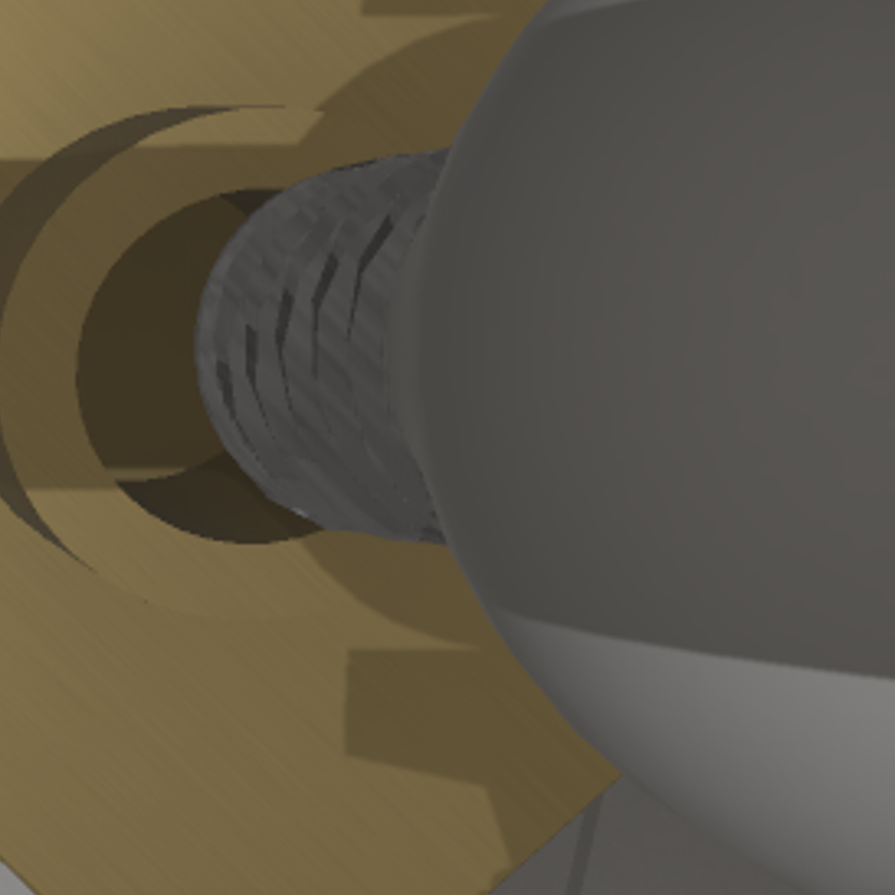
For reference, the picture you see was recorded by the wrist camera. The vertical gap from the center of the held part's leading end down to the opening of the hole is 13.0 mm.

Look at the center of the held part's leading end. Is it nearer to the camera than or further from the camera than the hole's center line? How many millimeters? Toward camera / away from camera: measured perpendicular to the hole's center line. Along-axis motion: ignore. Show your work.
Leading end at [371, 346], hole at [258, 367]
Gap along the axis ≈ 13.0 mm
Pushed straight in, it lands at [289, 325]
Its miss has a component of 15.2 px further from the camera
Scale that way ≈ 13.37 px/mm
Offset = 15.2 / 13.37 = 1.1 mm
=> Further, 1.1 mm
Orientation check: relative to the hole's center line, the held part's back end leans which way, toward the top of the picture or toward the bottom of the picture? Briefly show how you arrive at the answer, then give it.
Leading end at [371, 346]
30 mm back along its center line: [669, 348]
If it were straight, that would be at [637, 413]
The difference has a component of 71.8 px toward the top of the picture
At about 18.95 px/mm, that's 71.8 / 18.95 = 3.8 mm
Its back end leans asin(3.8 / 30) = 7° that way, so its leading end points toward the bottom of the picture
=> Up
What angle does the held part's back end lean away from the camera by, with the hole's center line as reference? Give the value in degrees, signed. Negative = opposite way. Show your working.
If it were straight, the held part would be seen about 26° from end-on
It's seen about 28° from end-on
Its back end leans 28 - 26 = 2° further from the camera, so its leading end points nearer to the camera
=> 2
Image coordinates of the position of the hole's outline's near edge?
[85, 319]
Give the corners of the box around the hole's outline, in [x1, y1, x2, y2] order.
[77, 189, 442, 542]
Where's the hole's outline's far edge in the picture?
[433, 416]
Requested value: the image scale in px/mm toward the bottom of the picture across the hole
13.4
